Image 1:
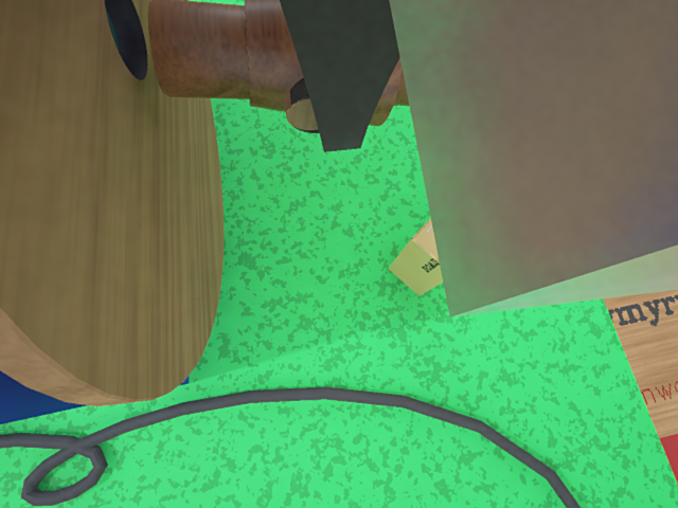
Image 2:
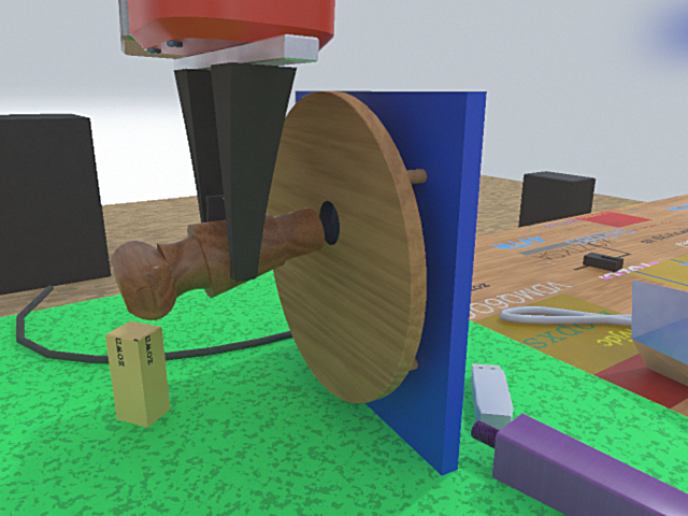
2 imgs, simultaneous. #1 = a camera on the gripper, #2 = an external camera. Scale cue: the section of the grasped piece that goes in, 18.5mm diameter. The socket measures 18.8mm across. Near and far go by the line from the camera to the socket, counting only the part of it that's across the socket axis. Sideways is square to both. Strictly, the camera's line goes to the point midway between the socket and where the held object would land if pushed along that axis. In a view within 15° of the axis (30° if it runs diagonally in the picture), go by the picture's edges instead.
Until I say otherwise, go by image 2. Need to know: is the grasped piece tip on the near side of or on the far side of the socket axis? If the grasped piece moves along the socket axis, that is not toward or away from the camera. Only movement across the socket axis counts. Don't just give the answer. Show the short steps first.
Image 2: tip at (314, 228), socket at (329, 223)
Image 1: tip at (159, 49), socket at (128, 30)
Let g be the gap along the axis, d the offset away from image 2's camera, and s the offset downward in image 2
s ≈ 1.6 mm
In image 2 it looks 6.2 mm out along the axis: 0.9 g + 0.44 d = 6.2
In image 1 it looks 3.8 mm across the axis (down is positive): 0.86 d + 0.52 s = 3.8
Solving: g = 5.2 mm, d = 3.5 mm
=> Far side
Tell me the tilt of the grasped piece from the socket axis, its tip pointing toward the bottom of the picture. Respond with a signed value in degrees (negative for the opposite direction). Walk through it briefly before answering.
Tip at (314, 228)
50 mm back along its center line: (198, 262)
If it were straight, that would be at (195, 243)
The difference has a component of 18.8 px toward the bottom of the picture
At about 2.64 px/mm, that's 18.8 / 2.64 = 7.1 mm
Its rear end leans asin(7.1 / 50) = 8° that way, so its tip points toward the top of the picture
=> -8
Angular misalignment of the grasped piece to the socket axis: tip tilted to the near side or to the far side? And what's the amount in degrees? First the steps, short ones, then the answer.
If it were straight, the grasped piece would be seen about 65° from end-on
It's seen about 68° from end-on
Its rear end leans 68 - 65 = 3° to the far side, so its tip points to the near side
=> Near side, 3°
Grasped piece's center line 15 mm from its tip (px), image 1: (232, 54)
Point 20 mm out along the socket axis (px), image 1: (226, 25)
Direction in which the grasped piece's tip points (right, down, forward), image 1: [-0.97, 0.06, -0.22]
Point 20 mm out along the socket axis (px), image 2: (284, 228)
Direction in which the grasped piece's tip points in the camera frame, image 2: [0.87, -0.28, 0.41]
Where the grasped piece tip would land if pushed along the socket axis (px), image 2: (326, 227)
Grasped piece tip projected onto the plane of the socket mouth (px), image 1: (133, 51)
